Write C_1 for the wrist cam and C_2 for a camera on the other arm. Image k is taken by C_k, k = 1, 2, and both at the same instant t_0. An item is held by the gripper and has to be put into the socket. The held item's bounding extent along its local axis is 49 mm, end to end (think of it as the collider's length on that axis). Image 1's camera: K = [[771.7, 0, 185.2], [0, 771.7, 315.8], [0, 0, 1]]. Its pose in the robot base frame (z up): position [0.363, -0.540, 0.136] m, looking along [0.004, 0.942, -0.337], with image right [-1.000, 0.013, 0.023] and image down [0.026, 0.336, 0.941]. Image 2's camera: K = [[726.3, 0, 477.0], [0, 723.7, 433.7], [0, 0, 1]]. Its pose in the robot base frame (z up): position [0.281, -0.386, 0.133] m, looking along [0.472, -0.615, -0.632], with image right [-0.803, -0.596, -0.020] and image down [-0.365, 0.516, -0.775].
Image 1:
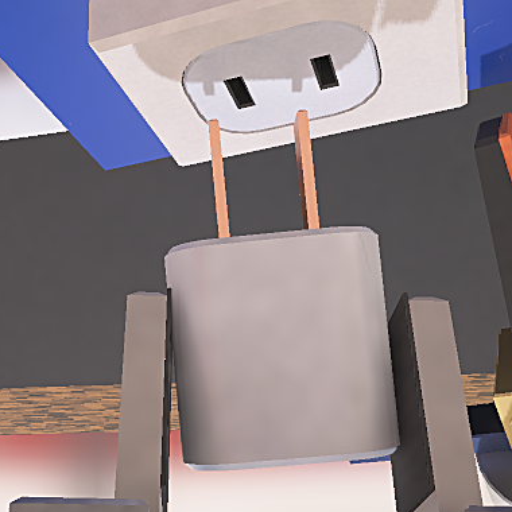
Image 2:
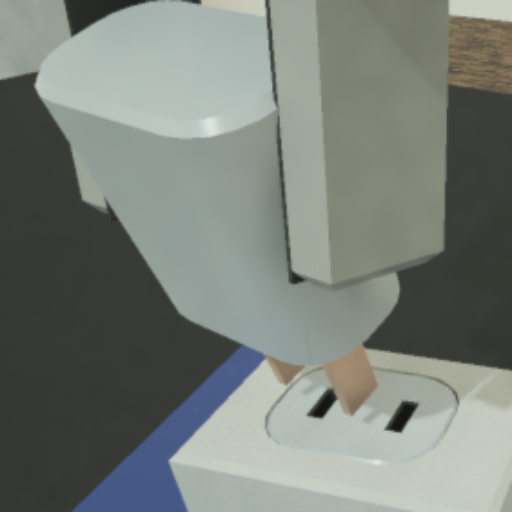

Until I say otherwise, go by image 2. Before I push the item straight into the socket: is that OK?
Not yet. Tilt the item's rear end 10° to the right and 13° further from the camera, pivoting on its tip. Twist it 17° anticlockwise, as seen from its rear end. Shift the item 4.4 mm to the right and 1.1 mm nearer to the camera. Then push it straight in.
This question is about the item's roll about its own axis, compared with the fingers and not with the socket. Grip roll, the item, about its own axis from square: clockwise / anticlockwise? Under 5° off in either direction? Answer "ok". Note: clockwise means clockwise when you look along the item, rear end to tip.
ok
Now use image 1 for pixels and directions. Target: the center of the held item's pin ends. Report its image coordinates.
(256, 120)
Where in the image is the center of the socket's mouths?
(281, 83)
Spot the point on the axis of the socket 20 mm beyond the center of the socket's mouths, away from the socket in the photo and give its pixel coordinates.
(291, 205)
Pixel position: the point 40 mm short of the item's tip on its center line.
(283, 392)
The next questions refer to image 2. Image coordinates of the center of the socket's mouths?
(363, 409)
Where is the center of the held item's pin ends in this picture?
(328, 385)
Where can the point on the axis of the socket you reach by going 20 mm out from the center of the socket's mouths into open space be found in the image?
(345, 291)
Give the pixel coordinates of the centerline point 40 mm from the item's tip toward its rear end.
(215, 142)
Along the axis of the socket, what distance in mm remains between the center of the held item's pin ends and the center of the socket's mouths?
4.5 mm
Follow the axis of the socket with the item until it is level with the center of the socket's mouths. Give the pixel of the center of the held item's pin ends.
(333, 409)
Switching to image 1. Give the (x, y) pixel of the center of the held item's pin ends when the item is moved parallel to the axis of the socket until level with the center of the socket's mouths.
(255, 95)
